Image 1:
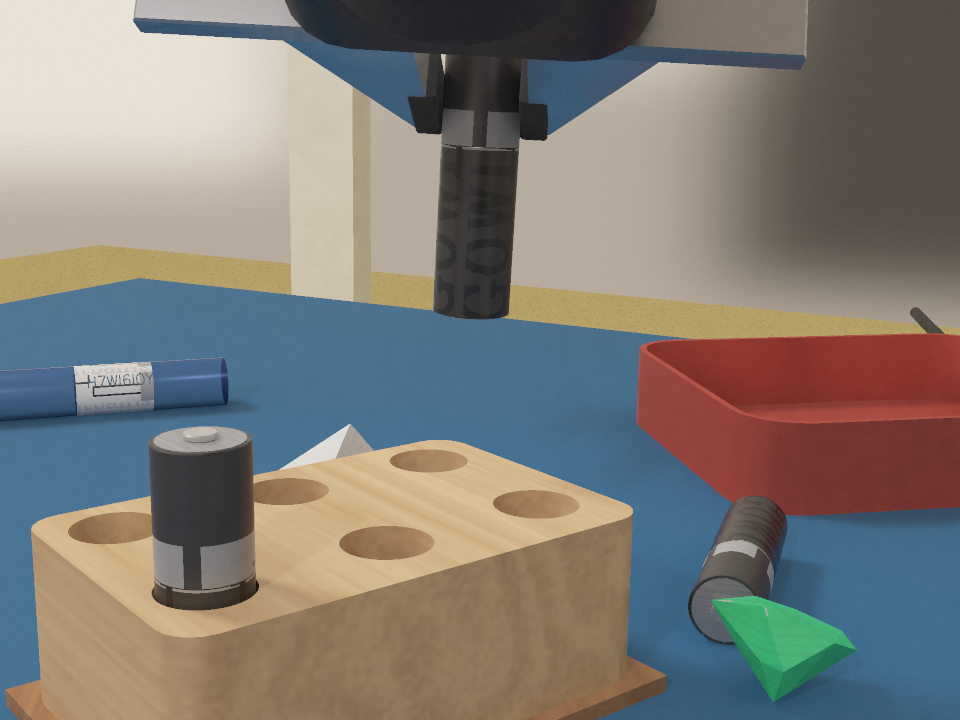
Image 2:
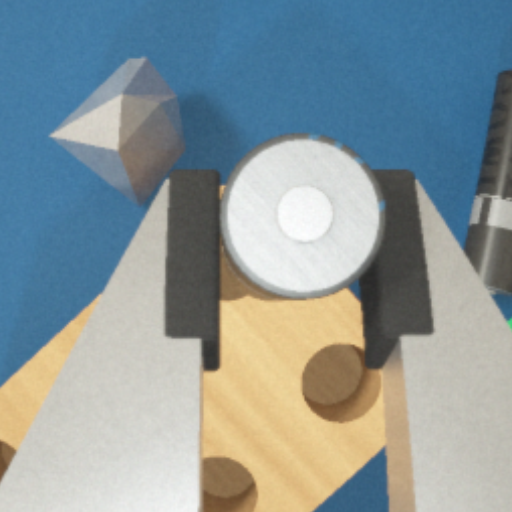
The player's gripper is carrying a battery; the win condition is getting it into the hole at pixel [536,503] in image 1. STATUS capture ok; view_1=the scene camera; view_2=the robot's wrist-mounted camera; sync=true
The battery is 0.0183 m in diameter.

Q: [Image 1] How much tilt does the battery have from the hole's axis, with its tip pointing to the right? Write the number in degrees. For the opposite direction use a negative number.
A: -2
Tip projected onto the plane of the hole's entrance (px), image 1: (468, 463)
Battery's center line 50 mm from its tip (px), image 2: (292, 228)
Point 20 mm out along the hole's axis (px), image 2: (351, 392)
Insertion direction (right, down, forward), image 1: [-0.02, 0.98, 0.22]
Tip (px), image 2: (270, 253)
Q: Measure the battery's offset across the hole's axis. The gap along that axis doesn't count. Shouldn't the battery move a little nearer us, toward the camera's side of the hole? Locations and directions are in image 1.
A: Yes
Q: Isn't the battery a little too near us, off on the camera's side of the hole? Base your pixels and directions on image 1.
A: No
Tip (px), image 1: (470, 312)
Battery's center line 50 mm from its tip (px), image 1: (482, 100)
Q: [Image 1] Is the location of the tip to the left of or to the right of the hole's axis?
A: Left
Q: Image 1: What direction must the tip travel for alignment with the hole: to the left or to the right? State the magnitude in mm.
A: Right, 16.1 mm
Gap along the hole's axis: 37.7 mm
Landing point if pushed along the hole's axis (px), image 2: (268, 264)
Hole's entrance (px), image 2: (341, 383)
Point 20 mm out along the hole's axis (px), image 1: (538, 417)
